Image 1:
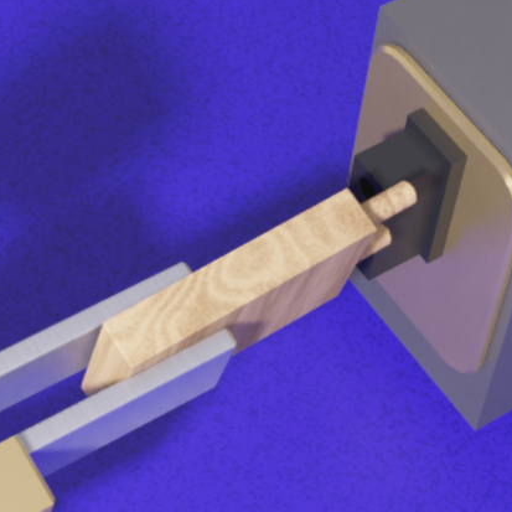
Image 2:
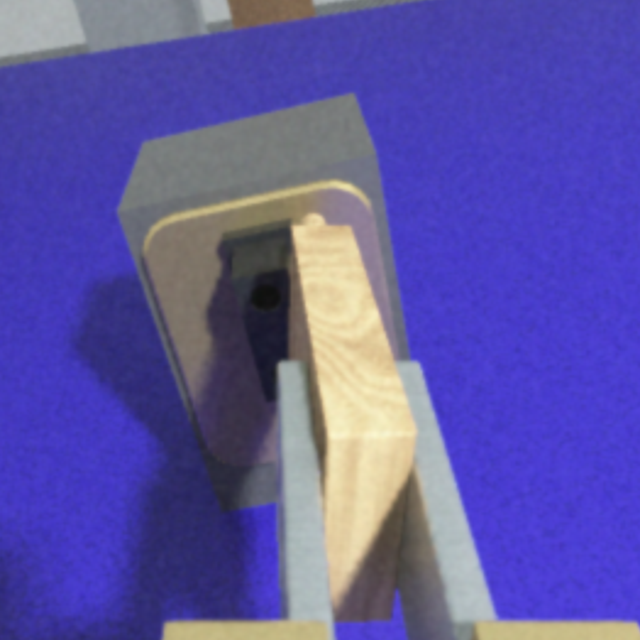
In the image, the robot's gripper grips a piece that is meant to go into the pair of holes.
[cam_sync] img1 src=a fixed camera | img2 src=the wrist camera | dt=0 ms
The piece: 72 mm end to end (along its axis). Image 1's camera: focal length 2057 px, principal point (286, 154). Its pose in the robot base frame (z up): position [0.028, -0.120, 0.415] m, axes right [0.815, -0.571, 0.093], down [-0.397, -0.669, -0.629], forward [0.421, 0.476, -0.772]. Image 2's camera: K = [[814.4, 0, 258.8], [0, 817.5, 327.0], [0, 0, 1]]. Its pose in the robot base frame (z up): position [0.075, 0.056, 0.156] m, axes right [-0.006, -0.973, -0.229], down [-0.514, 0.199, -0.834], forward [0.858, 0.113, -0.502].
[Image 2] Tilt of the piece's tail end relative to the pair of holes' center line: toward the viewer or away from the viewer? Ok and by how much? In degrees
away, 1 degree
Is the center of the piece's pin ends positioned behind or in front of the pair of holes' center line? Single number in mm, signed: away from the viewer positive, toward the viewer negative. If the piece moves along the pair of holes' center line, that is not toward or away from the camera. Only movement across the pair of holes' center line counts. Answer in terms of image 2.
-15.6
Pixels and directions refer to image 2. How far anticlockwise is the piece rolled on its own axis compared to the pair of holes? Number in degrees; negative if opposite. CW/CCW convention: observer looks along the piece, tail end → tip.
-13
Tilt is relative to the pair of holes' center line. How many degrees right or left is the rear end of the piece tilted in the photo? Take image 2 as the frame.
2° right.
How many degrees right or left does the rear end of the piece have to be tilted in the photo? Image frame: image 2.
2° left.
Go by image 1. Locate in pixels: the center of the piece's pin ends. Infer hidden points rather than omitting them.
(397, 212)
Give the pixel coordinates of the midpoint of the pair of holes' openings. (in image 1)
(361, 219)
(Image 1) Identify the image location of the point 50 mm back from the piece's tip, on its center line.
(200, 323)
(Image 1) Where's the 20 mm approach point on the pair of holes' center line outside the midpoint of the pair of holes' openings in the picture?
(285, 257)
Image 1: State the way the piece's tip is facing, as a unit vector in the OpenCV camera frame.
[0.80, -0.43, 0.42]
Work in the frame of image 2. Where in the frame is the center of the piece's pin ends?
(310, 270)
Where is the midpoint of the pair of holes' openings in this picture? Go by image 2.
(276, 338)
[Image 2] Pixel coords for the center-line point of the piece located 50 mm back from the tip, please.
(341, 425)
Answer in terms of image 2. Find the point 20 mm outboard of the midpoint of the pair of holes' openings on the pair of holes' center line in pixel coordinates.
(278, 393)
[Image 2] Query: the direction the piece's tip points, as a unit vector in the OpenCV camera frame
[-0.04, -0.52, 0.85]
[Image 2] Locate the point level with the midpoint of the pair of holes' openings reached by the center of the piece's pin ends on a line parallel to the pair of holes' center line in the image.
(310, 269)
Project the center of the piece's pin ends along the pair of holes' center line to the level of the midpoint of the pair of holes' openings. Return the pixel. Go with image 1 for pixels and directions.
(398, 211)
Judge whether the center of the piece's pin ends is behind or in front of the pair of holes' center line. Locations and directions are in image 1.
in front
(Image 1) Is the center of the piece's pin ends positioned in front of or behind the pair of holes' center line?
in front
